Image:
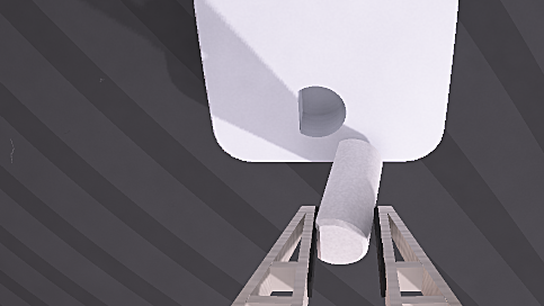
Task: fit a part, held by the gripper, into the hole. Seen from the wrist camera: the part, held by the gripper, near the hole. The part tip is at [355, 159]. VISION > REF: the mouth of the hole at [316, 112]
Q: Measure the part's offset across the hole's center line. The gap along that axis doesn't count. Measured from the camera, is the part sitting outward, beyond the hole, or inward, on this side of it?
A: Outward
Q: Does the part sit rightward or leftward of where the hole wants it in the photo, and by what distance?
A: Rightward, 12 mm
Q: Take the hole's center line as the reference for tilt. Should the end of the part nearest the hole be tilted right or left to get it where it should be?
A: left
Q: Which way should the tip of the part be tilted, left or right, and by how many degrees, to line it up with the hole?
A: Left, 10 degrees
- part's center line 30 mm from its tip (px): [337, 231]
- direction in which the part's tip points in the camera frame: [0.16, -0.57, 0.81]
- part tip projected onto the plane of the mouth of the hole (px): [355, 157]
